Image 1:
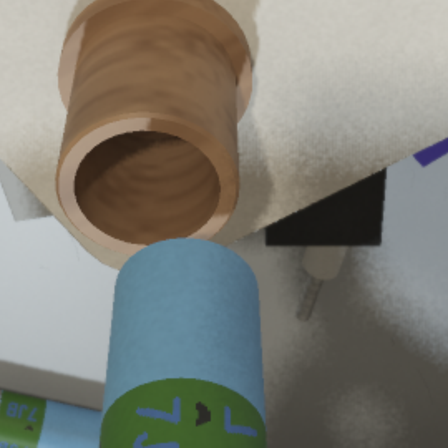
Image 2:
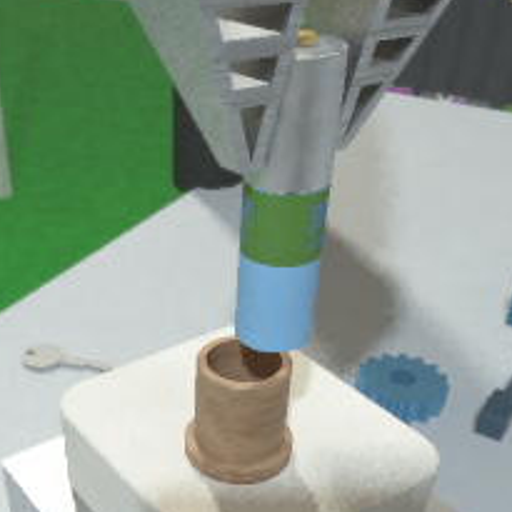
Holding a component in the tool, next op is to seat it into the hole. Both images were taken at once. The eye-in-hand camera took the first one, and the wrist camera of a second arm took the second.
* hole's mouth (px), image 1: [147, 189]
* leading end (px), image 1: [186, 289]
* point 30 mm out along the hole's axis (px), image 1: [129, 429]
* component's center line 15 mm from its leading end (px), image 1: [183, 414]
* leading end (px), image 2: [272, 333]
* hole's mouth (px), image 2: [244, 359]
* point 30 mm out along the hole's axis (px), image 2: [254, 217]
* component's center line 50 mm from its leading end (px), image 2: [300, 42]
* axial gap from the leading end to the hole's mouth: 9 mm
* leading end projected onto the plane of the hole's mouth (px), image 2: [268, 373]
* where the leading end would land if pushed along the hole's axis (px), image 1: [188, 226]
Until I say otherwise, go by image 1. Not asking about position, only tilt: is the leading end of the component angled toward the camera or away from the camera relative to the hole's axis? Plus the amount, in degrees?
0 degrees
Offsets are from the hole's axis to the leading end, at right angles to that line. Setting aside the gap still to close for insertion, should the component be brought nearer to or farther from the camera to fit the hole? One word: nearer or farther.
nearer
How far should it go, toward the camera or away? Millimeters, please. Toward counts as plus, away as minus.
+5 mm
